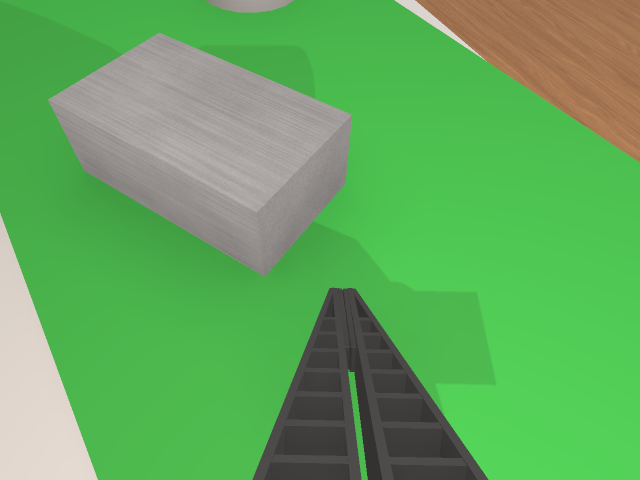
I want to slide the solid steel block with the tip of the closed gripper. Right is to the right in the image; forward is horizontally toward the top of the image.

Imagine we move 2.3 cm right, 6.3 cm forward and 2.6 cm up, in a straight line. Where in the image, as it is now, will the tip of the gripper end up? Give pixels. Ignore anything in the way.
[404, 117]

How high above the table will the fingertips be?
4.0 cm

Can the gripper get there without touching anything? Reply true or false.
true
